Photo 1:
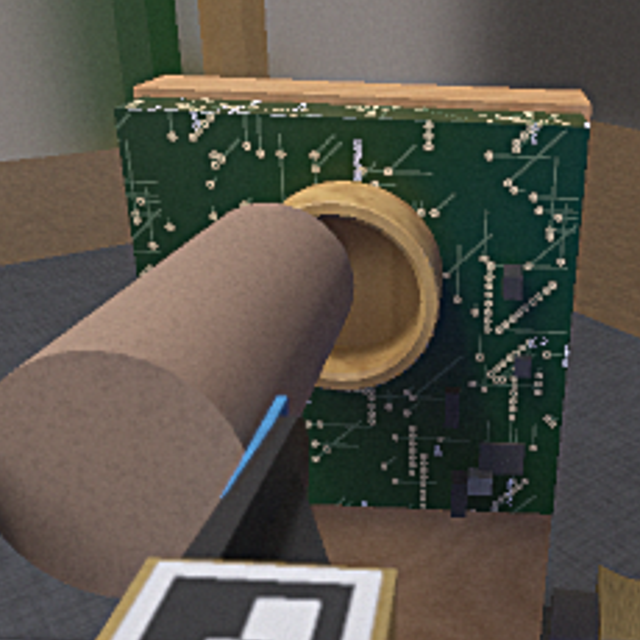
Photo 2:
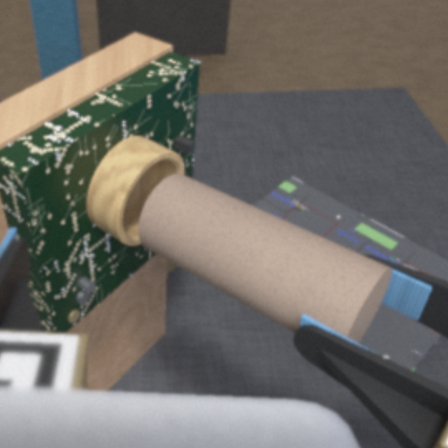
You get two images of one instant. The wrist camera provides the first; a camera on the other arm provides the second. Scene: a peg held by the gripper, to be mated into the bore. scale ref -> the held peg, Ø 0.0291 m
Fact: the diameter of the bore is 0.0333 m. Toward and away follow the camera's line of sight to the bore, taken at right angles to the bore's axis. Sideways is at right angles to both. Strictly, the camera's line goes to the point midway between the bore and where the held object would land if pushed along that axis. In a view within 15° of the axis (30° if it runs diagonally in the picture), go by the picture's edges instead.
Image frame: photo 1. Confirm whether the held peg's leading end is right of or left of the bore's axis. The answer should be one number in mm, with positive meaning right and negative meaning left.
-12.1
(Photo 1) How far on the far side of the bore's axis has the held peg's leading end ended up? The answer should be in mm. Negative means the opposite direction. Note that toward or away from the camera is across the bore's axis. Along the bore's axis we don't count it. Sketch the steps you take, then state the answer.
Photo 1: tip at (274, 282), bore at (337, 301)
Photo 2: tip at (165, 211), bore at (153, 200)
Let g be the gap along the axis, d the offset away from photo 1's camera, and s the offset to the right in photo 1
s ≈ -12.1 mm
In photo 1 it looks 1.5 mm out along the axis: 0.39 g + 0.92 d + 0.08 s = 1.5
In photo 2 it looks 5.9 mm out along the axis: 0.88 g + 0.18 d + 0.45 s = 5.9
Solving: g = 13.5 mm, d = -3.0 mm
Answer: -3.0
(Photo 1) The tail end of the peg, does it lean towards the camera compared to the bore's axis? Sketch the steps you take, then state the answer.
Tip at (274, 282)
50 mm back along its center line: (184, 393)
If it were straight, that would be at (188, 415)
The difference has a component of 18.1 px towards the camera
At about 6.59 px/mm, that's 18.1 / 6.59 = 2.7 mm
Its tail end leans asin(2.7 / 50) = 3° that way, so its tip points away from the camera
Answer: Yes
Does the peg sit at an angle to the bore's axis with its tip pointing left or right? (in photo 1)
Right
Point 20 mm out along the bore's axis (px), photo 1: (320, 341)
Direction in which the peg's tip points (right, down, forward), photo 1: [0.03, -0.38, 0.92]
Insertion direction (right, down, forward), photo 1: [0.02, -0.44, 0.90]
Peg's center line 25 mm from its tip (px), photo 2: (223, 241)
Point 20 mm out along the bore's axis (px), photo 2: (194, 223)
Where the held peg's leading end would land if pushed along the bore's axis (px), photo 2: (137, 195)
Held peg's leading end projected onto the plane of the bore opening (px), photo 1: (289, 259)
